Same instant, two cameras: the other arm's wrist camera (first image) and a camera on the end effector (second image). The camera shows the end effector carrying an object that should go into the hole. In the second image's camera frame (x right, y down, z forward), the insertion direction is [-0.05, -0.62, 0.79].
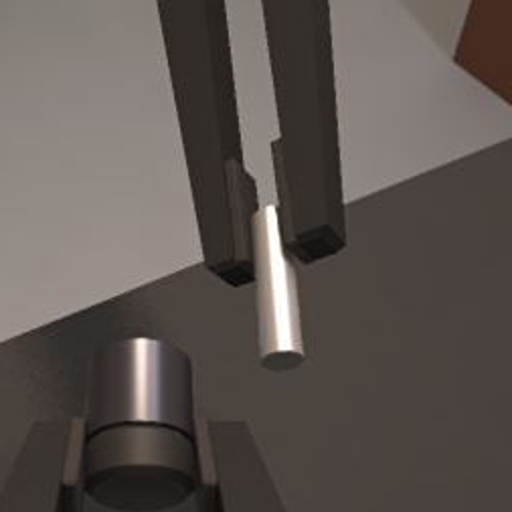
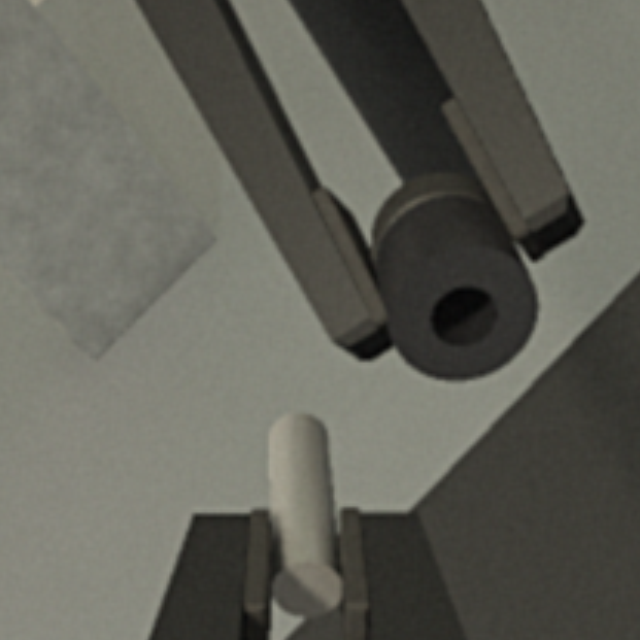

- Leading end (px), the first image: (282, 360)
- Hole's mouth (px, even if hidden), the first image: (139, 368)
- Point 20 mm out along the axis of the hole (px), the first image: (139, 276)
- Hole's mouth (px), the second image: (463, 316)
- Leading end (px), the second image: (298, 438)
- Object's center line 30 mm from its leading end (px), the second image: (307, 584)
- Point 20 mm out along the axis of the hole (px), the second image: (493, 404)
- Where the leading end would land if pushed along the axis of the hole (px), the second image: (297, 428)
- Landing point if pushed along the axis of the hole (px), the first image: (283, 371)
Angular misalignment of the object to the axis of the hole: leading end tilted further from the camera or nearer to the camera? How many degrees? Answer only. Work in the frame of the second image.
Further, 3 degrees
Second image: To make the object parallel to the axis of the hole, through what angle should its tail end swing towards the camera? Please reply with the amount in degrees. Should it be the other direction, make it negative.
-3
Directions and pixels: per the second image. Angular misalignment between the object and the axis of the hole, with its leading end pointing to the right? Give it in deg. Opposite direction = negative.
1
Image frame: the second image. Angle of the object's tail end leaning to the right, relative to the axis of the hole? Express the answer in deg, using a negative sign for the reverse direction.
-1
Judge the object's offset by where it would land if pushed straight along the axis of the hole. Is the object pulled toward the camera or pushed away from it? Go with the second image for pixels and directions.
pushed
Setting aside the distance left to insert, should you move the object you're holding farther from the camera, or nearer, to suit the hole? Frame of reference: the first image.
Nearer
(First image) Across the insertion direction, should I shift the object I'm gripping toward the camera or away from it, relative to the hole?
I should shift it toward the camera.
